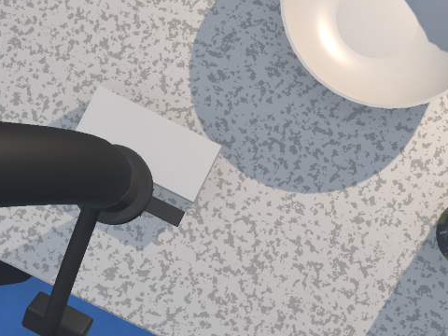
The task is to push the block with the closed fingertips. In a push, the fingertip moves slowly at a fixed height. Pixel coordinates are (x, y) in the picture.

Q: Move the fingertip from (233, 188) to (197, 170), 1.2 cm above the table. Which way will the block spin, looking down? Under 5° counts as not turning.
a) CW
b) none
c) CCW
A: b
